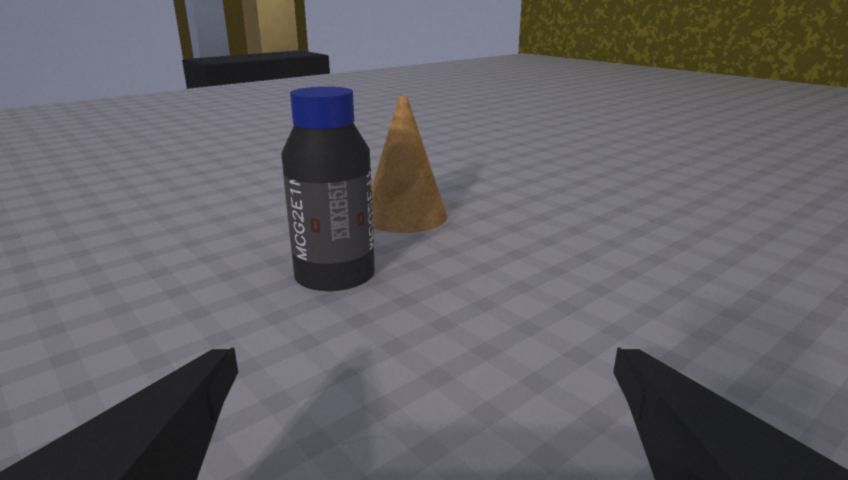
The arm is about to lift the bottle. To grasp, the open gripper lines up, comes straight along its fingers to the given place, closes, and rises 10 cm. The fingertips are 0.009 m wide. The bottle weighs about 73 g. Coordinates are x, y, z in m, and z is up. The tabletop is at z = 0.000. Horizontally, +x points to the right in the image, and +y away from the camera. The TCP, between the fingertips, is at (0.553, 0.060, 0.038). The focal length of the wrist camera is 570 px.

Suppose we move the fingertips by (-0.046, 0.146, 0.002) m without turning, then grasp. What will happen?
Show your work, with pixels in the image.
Open fingertips: (231, 186) and (438, 186)
Their height above the table: 0.040 m
Way in: clear.
The fingers overlap it by 0.039 m from their tips.
Width at the pads: 0.040 m
Once gripped, the pads press on it head-on.
Weight: about 73 g
Center of mass: (329, 197)
The pads can hold that.
Answer: It's held firmly, and lifts cleanly.

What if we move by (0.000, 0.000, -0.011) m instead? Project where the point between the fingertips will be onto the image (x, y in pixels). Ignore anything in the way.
(426, 392)

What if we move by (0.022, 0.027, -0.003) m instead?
(493, 319)

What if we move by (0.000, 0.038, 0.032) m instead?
(425, 207)
